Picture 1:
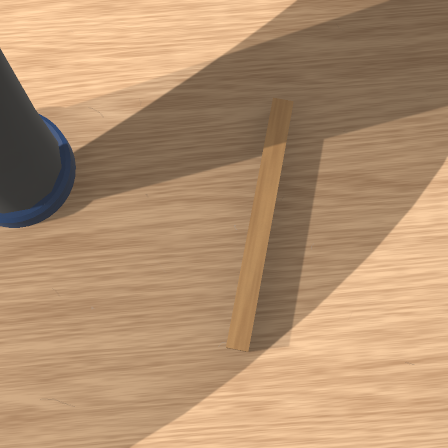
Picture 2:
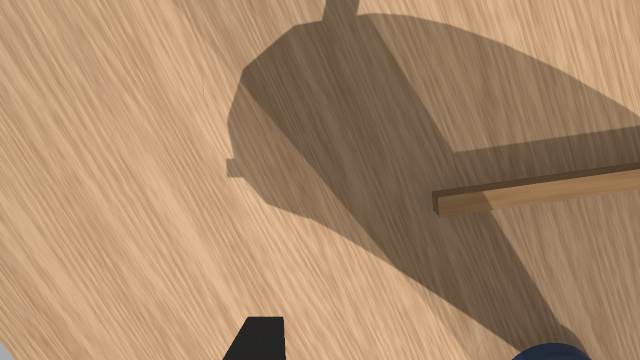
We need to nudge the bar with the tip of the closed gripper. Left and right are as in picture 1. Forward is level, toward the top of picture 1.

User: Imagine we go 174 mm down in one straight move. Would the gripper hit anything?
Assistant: Yes.
